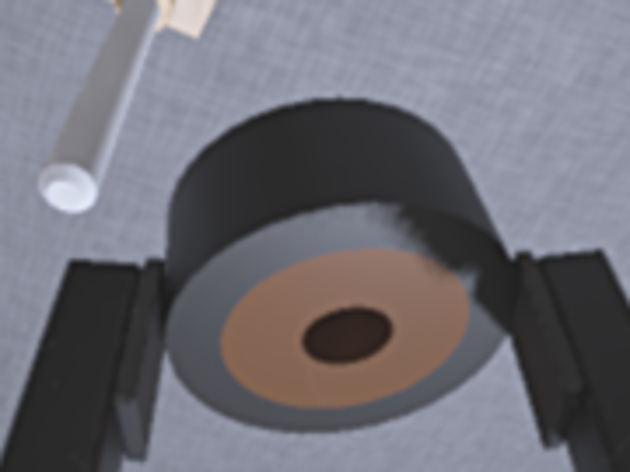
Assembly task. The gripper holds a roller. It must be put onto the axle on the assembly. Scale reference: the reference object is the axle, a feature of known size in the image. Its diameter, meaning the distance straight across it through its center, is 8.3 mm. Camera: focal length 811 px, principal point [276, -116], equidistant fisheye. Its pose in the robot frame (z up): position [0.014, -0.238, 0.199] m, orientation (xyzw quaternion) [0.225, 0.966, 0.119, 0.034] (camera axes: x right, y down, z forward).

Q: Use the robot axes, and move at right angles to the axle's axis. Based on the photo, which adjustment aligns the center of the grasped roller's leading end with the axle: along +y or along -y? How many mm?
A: 15 mm -y

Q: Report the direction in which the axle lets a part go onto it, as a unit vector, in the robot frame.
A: [0.00, 0.00, -1.00]

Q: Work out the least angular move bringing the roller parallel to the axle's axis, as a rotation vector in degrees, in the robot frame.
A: [6, 5, 0]

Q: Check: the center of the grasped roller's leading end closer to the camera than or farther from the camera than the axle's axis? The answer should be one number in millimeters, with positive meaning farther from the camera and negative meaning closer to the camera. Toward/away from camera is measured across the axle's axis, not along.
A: -7

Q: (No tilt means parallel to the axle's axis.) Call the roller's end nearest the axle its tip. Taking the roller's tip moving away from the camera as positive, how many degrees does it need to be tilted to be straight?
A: 2°

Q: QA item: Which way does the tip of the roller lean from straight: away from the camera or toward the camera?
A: The tip leans 2° toward the camera.

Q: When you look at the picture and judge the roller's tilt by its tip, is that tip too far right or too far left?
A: The tip is too far left.

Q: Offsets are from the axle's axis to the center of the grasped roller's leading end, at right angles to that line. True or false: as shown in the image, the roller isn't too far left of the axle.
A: True

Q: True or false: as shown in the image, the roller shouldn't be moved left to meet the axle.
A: False

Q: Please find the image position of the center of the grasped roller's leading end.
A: [320, 220]

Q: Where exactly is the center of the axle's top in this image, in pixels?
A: [64, 195]

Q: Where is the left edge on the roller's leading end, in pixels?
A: [167, 207]

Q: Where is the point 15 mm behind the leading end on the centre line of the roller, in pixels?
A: [339, 302]

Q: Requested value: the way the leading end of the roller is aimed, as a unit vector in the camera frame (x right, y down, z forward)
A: [-0.10, -0.30, 0.95]

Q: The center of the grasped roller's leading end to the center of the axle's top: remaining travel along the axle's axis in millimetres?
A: 4 mm

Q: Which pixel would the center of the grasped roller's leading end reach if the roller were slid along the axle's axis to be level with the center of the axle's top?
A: [319, 203]
